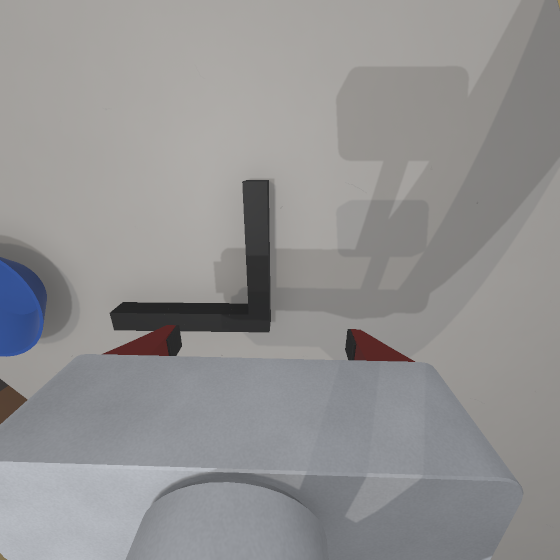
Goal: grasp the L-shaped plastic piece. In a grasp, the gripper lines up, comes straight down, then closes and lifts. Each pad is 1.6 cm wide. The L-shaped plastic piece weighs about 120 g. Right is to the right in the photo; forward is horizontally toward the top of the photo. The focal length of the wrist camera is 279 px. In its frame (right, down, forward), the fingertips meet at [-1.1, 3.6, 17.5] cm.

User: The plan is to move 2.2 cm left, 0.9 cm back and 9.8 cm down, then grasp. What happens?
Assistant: It's held firmly, and lifts cleanly.

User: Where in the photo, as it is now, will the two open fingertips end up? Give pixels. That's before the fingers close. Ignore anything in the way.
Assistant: [195, 286] and [302, 288]
